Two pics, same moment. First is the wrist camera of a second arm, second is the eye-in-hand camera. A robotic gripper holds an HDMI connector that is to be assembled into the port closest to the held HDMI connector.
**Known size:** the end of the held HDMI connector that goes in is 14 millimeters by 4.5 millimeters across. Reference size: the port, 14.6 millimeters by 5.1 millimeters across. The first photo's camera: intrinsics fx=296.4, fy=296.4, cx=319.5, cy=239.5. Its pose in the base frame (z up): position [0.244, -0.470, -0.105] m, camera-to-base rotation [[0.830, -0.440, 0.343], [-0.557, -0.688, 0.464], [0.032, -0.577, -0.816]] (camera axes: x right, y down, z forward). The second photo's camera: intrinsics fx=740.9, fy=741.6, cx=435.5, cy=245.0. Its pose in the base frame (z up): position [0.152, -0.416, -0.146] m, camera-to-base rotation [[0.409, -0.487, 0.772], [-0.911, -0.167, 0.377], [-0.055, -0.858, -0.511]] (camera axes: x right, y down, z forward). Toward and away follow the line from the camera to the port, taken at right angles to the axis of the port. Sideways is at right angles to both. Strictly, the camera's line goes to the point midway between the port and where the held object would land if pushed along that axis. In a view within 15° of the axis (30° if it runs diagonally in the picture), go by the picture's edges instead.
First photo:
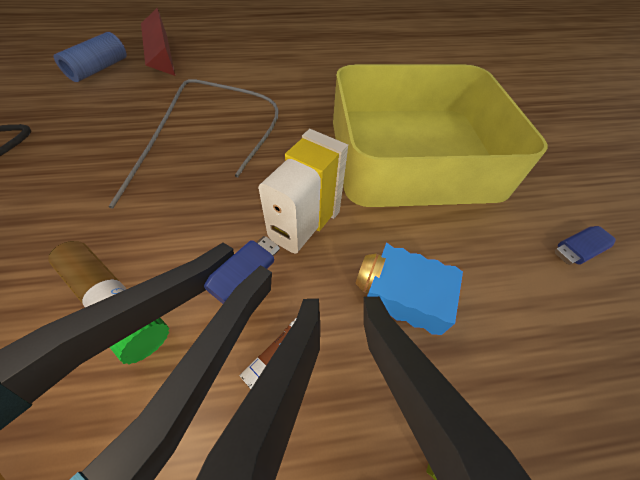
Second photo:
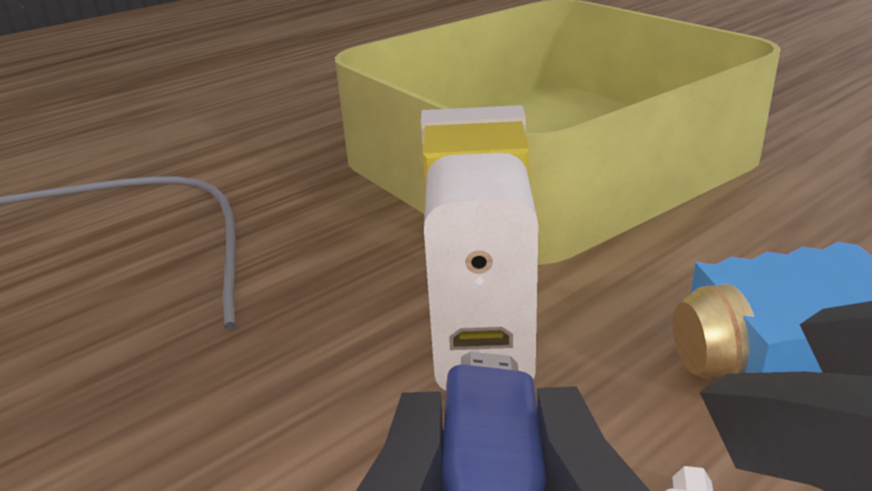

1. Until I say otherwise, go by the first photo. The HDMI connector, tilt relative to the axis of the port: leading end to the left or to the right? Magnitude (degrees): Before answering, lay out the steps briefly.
Leading end at (271, 242)
30 mm back along its center line: (238, 272)
If it were straight, that would be at (240, 276)
The difference has a component of 3.8 px to the left
At about 1.68 px/mm, that's 3.8 / 1.68 = 2.3 mm
Its tail end leans asin(2.3 / 30) = 4° that way, so its leading end points to the right
=> right, 4 degrees

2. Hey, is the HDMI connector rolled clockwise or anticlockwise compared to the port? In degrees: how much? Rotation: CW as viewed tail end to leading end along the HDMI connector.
clockwise, 9 degrees

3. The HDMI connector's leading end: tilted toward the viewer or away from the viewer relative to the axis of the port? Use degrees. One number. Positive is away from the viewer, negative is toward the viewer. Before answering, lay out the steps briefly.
If it were straight, the HDMI connector would be seen about 66° from end-on
It's seen about 62° from end-on
Its tail end leans 66 - 62 = 4° toward the viewer, so its leading end points away from the viewer
=> 4

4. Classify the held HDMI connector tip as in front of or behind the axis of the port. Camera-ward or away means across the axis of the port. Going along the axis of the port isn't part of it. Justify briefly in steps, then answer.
The first photo: leading end at (271, 242), port at (280, 231)
The second photo: leading end at (489, 360), port at (481, 338)
Let g be the gap along the axis, d the offset away from the first photo's camera, and s the offset to the right in the first photo
s ≈ 0.6 mm
In the first photo it looks 9.0 mm out along the axis: 0.9 g + 0.44 d = 9.0
In the second photo it looks 1.6 mm across the axis (right is positive): -0.48 d + 0.88 s = 1.6
Solving: g = 11.1 mm, d = -2.2 mm
=> in front
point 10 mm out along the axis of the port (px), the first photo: (271, 241)
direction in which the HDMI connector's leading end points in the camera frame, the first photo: [0.56, -0.60, 0.57]
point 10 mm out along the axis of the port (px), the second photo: (482, 363)
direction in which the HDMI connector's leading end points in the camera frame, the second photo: [0.05, -0.42, 0.91]
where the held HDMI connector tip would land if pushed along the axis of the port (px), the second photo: (486, 332)
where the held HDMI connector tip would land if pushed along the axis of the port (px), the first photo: (281, 231)

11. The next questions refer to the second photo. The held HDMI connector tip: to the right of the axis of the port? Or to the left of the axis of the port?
right
